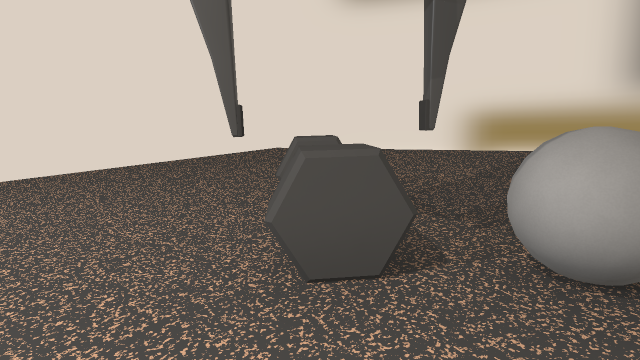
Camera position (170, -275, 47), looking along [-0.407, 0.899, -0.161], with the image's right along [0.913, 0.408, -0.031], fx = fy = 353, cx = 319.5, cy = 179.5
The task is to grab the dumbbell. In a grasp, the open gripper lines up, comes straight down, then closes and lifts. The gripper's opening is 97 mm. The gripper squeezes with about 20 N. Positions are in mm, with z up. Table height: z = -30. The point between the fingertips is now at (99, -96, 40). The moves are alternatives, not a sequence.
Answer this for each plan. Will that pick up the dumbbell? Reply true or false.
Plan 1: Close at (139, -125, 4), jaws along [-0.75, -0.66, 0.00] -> false
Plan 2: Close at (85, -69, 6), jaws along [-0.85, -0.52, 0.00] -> false
